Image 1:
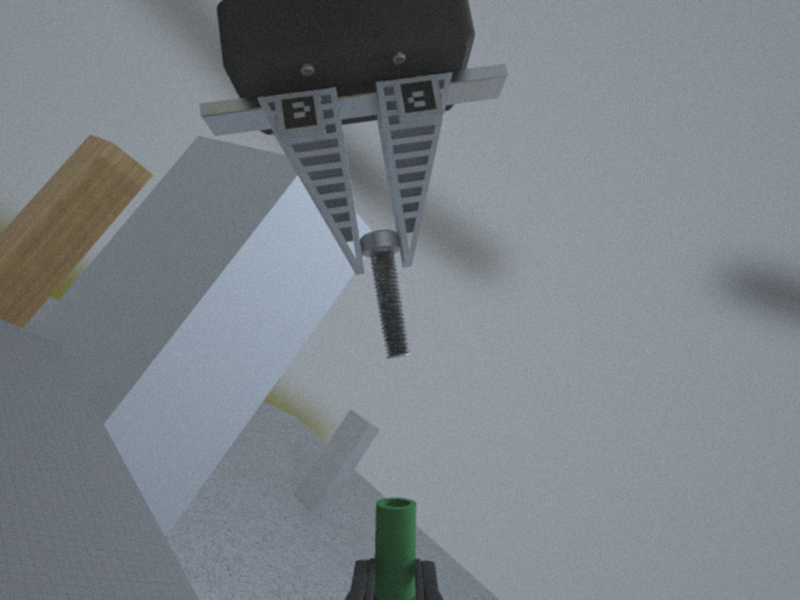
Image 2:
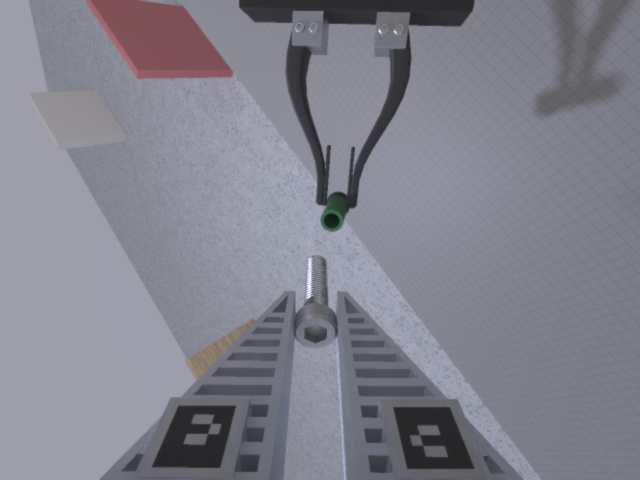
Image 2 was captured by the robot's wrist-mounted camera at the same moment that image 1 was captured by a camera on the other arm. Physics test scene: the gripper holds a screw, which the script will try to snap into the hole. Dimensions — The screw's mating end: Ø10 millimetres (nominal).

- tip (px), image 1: (398, 357)
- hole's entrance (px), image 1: (396, 502)
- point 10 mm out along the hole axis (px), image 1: (396, 473)
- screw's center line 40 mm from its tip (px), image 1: (382, 255)
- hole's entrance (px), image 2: (331, 221)
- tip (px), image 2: (316, 263)
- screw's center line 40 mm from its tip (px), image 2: (315, 318)
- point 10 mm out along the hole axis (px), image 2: (329, 227)
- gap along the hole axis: 52.0 mm
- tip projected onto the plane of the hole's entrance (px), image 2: (331, 223)
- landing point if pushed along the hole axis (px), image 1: (396, 501)
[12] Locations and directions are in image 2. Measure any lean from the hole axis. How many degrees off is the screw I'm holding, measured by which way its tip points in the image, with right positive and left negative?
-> -10°
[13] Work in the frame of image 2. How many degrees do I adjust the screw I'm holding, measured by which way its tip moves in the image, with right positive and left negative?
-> 10°
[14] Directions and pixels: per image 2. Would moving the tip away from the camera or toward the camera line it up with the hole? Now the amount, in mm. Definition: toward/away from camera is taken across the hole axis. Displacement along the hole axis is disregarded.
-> toward, 1.5 mm
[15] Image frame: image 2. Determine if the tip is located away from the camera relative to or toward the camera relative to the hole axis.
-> away
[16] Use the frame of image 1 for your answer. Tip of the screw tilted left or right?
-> Right
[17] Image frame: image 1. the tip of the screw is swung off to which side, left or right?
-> right
